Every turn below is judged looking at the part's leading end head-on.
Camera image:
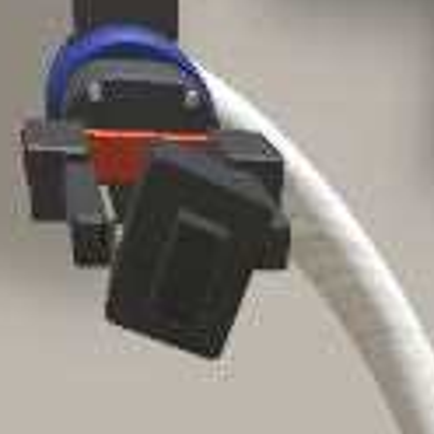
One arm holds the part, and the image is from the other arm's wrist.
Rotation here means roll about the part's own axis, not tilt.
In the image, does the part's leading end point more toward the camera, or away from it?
Toward

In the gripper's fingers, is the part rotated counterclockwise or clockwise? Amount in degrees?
Clockwise, 19 degrees

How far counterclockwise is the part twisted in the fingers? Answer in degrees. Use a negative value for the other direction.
-19
